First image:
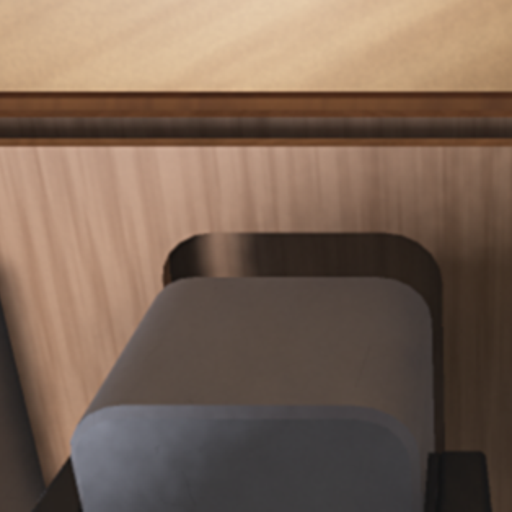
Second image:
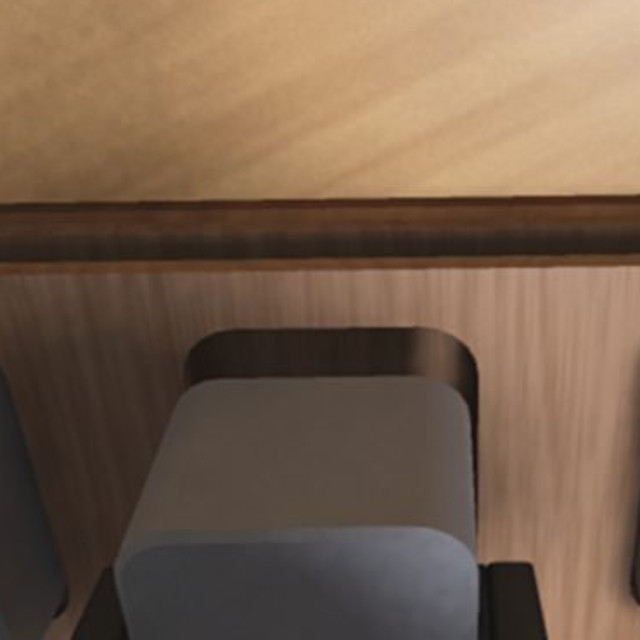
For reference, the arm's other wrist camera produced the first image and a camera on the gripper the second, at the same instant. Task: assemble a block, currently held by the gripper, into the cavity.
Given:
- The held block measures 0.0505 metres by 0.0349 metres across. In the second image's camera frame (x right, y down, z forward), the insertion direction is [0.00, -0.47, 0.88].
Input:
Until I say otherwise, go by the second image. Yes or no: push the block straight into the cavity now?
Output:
Yes. It's lined up and straight, so guide it straight in.
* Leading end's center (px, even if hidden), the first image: (303, 436)
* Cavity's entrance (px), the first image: (312, 396)
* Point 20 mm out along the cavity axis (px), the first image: (283, 508)
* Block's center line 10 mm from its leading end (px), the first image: (288, 494)
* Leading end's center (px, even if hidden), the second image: (333, 531)
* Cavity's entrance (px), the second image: (340, 489)
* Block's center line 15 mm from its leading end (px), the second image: (320, 632)
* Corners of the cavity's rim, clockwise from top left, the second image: (174, 329), (479, 325), (477, 620), (227, 623)
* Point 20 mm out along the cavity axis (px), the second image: (324, 613)
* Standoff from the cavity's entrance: 7.7 mm
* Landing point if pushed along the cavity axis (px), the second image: (339, 488)
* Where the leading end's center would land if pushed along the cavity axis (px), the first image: (313, 397)
